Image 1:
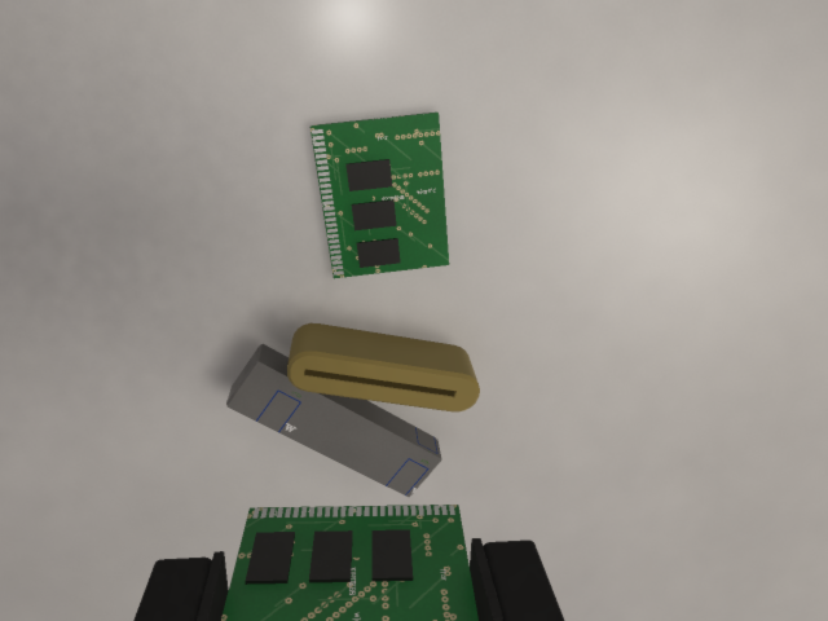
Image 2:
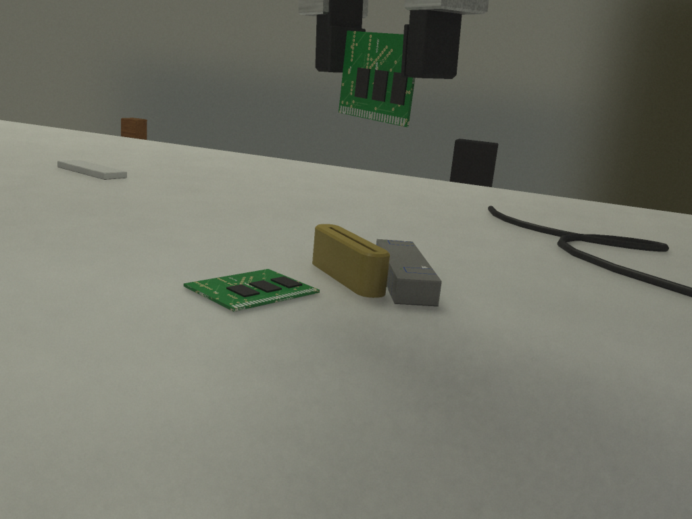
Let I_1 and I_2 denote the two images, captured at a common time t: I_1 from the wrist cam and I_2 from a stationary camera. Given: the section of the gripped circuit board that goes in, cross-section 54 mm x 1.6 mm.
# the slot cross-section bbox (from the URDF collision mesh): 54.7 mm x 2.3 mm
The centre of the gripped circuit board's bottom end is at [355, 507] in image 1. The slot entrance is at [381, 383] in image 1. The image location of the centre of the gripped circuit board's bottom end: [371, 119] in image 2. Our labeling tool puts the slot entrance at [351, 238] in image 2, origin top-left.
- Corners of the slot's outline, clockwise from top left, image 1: [305, 369], [455, 391], [454, 397], [304, 375]
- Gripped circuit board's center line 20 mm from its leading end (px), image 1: [352, 568]
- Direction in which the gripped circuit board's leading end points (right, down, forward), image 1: [-0.06, -0.42, 0.91]
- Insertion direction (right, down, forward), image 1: [-0.09, -0.42, 0.90]
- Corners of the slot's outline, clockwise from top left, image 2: [328, 227], [331, 227], [378, 251], [374, 251]
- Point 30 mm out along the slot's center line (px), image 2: [356, 185]
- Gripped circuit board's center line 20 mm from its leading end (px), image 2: [376, 79]
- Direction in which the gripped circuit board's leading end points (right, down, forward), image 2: [-0.11, 0.95, 0.29]
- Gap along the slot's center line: 65.8 mm
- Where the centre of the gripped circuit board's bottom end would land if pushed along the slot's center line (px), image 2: [359, 243]
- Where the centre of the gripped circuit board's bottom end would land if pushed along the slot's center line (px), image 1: [353, 377]
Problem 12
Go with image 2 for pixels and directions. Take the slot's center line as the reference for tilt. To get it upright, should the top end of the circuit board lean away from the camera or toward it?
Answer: away
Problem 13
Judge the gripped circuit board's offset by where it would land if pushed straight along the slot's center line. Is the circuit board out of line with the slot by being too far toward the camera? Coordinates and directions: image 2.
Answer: Yes
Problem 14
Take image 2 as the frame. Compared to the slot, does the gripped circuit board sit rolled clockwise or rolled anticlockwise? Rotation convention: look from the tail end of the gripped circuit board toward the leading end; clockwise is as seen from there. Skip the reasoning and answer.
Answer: Anticlockwise
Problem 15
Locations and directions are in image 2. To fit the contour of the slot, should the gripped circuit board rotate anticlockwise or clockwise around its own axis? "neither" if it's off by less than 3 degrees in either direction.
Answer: Clockwise
